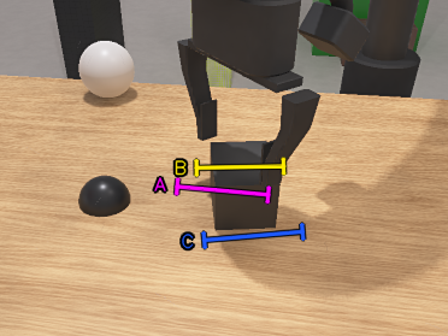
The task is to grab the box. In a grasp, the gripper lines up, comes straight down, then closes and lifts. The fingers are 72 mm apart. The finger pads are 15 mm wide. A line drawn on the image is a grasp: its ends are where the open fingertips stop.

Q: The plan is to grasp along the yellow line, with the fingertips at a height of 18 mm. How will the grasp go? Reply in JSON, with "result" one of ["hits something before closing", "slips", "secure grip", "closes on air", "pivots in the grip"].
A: {"result": "secure grip"}
